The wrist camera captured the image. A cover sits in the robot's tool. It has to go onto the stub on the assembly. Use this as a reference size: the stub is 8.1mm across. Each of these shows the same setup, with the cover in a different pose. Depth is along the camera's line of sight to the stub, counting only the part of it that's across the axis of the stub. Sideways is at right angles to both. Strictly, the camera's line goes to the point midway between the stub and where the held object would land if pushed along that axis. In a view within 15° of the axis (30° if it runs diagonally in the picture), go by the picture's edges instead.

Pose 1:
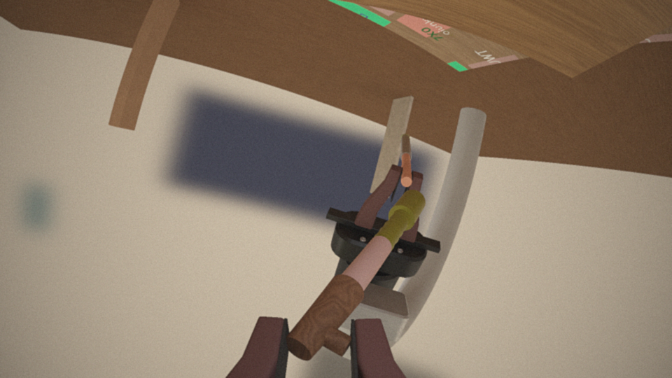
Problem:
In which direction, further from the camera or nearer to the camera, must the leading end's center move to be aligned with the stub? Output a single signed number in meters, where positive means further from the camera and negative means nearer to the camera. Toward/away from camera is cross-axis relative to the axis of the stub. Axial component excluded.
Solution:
0.0065

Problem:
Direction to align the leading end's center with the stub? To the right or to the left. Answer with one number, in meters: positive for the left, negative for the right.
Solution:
0.0044

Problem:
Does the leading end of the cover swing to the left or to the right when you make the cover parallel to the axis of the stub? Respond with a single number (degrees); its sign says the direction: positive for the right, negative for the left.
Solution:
-16.8

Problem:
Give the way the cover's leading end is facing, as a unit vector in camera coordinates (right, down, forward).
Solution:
[0.49, -0.34, 0.80]

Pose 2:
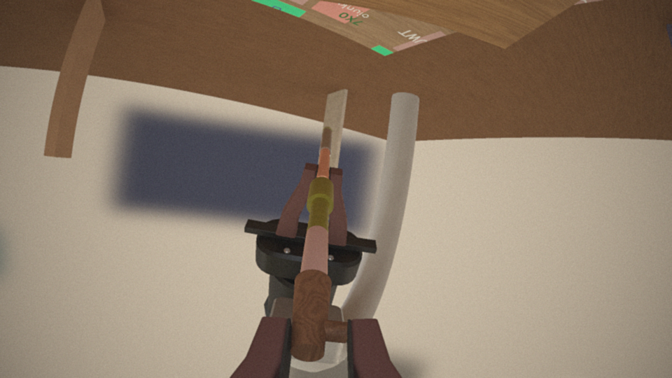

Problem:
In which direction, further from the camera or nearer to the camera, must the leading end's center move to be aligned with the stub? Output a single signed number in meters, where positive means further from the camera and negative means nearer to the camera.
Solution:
0.0000

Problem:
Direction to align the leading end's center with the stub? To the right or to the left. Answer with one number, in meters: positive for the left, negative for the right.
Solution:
0.0000

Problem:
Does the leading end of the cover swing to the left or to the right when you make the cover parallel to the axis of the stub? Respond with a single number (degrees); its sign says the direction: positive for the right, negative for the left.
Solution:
0.0

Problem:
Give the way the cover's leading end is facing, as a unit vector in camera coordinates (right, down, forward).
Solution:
[0.00, -0.41, 0.91]

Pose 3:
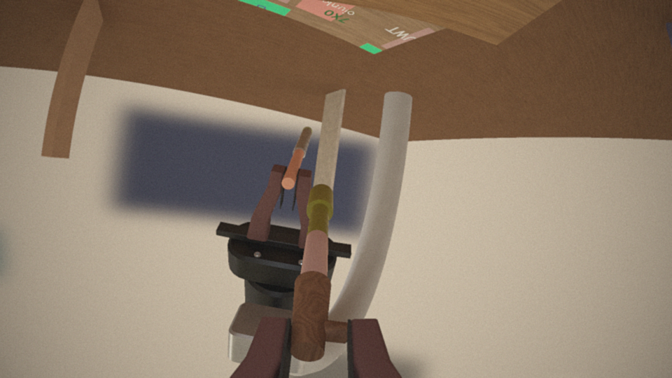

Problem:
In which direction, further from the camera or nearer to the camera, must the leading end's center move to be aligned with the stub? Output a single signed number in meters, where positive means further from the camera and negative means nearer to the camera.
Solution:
-0.0018

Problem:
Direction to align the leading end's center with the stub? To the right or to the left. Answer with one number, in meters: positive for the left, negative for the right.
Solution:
0.0222

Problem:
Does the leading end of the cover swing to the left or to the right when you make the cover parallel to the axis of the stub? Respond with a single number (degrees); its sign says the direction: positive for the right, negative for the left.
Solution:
-0.5

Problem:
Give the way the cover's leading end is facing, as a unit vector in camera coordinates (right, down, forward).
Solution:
[-0.01, -0.37, 0.93]

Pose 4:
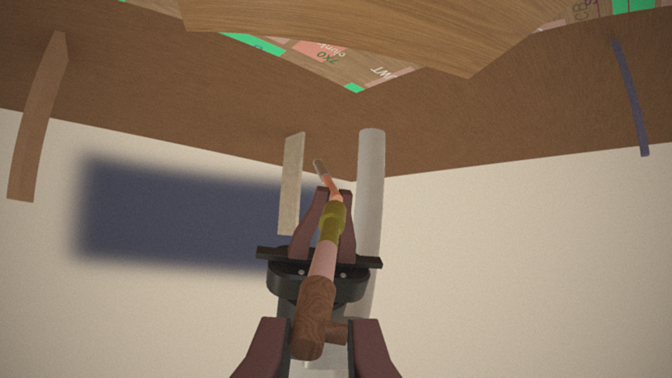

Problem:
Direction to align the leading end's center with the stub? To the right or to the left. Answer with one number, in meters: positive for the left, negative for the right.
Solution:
-0.0047

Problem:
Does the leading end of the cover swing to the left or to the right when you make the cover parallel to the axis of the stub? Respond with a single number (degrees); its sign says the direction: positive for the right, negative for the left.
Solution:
-11.9

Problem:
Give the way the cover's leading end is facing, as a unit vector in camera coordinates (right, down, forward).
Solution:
[0.07, -0.28, 0.96]

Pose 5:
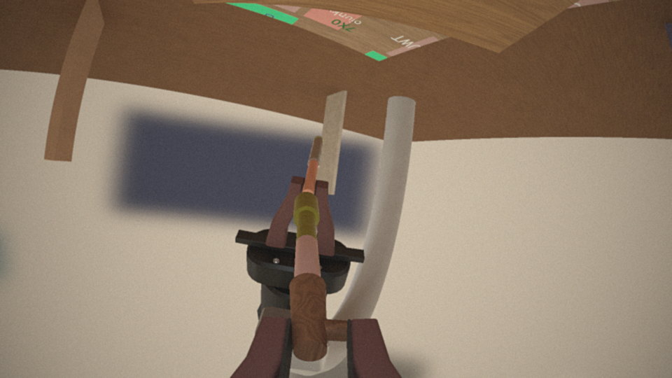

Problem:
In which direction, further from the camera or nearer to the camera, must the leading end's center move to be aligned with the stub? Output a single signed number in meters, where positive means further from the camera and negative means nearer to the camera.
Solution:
0.0000

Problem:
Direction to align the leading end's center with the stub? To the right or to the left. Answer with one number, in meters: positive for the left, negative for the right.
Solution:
0.0000

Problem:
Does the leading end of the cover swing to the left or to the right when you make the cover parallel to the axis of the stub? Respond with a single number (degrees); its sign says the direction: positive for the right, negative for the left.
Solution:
4.1

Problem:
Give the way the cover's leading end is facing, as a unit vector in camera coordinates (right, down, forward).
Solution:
[-0.10, -0.33, 0.94]

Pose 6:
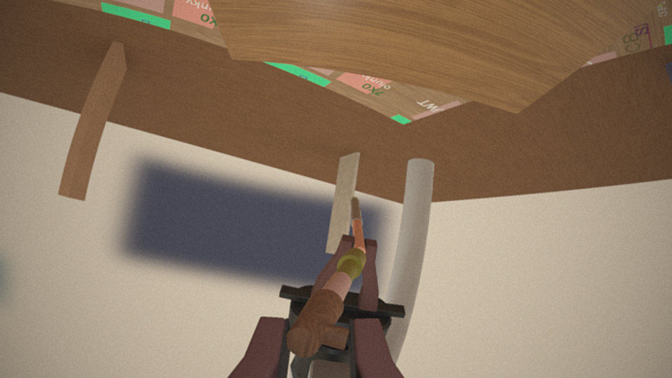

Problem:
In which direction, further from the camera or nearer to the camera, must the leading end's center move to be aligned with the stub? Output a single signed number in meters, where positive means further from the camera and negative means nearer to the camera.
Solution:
0.0016

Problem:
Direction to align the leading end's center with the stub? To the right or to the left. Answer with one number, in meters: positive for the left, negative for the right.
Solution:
-0.0037

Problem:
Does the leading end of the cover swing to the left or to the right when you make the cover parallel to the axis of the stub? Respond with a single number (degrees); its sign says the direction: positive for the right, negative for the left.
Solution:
-7.7

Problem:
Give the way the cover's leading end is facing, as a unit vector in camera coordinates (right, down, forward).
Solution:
[0.19, 0.02, 0.98]

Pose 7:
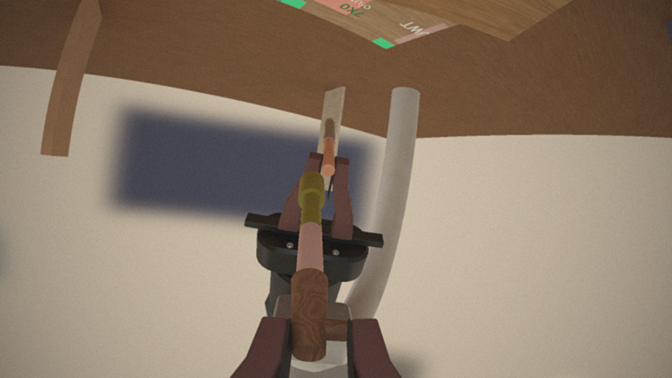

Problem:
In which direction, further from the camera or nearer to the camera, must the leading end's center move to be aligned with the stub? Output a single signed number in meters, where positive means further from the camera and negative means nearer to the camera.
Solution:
-0.0073

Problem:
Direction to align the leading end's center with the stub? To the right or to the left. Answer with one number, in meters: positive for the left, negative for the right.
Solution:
-0.0093

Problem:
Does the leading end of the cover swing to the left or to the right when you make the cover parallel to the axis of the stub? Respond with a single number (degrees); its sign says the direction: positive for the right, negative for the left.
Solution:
2.7

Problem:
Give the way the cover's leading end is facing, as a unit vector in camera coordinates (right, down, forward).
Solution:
[-0.06, -0.45, 0.89]
